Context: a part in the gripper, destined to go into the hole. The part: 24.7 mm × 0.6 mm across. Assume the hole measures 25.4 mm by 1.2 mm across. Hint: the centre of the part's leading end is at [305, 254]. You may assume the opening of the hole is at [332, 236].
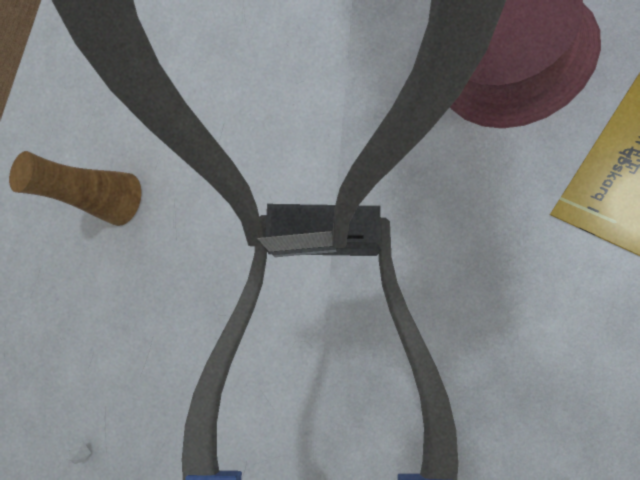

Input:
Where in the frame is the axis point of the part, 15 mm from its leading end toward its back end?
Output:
[300, 245]
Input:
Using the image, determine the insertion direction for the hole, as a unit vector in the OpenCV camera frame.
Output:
[-0.01, 0.25, 0.97]
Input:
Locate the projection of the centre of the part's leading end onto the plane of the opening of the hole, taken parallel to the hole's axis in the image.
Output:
[305, 254]
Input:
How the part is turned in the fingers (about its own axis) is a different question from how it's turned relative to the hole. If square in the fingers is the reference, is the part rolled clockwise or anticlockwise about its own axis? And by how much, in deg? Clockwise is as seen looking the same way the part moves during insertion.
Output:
4.9° anticlockwise
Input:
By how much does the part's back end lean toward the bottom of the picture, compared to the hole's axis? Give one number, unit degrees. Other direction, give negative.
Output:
-0.3
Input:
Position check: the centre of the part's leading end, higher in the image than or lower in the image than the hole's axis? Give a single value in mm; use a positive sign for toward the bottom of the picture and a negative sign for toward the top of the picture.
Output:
8
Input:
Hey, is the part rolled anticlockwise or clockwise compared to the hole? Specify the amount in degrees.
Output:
4.9° anticlockwise
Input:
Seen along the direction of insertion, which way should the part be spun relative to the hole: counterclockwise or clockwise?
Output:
It should be spun clockwise.
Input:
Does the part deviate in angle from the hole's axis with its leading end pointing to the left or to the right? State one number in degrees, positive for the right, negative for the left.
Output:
6.0
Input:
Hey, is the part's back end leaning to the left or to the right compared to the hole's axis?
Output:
Left
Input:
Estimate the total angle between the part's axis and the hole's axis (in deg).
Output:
6.1
